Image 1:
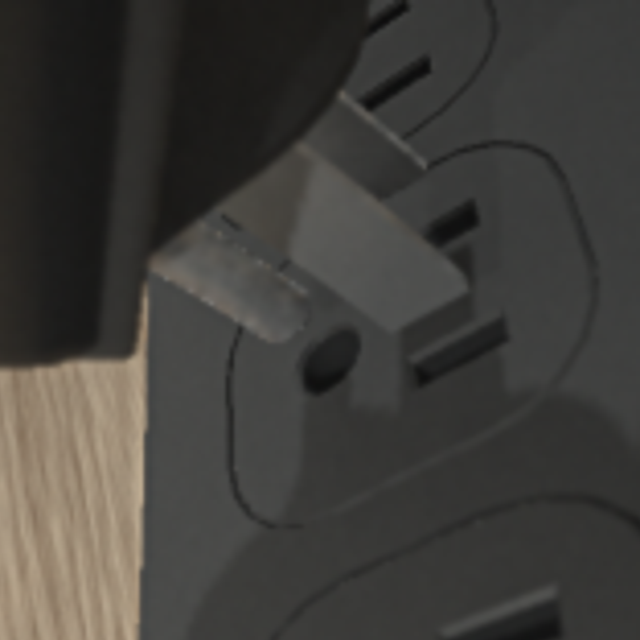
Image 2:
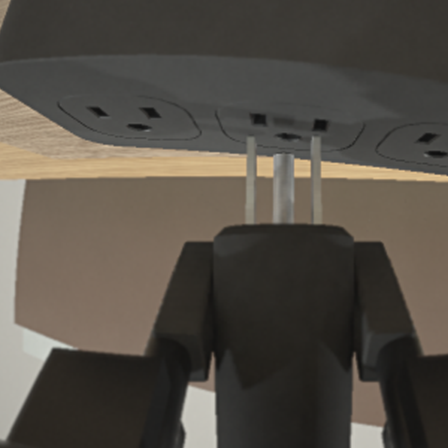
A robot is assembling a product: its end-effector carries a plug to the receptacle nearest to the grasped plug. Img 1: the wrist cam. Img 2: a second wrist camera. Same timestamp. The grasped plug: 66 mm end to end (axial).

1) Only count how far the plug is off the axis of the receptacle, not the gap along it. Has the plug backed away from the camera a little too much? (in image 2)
No
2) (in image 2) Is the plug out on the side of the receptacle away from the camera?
No
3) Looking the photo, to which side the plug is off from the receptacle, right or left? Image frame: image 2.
Left
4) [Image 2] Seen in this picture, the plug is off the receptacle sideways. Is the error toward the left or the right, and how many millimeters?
Toward the left, 0.8 mm
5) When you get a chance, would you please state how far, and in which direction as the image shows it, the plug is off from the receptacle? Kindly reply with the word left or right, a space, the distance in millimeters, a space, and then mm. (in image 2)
left 0.8 mm
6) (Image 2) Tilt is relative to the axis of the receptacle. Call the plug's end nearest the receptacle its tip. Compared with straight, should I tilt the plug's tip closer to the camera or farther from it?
Closer to the camera.
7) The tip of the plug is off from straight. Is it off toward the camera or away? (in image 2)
away
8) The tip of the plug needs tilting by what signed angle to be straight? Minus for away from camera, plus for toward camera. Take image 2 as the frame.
+2.1°
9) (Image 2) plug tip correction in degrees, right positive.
5.0
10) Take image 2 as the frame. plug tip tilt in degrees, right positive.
-5.0
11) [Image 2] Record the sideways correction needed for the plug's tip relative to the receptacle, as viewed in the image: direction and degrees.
Right, 5.0°
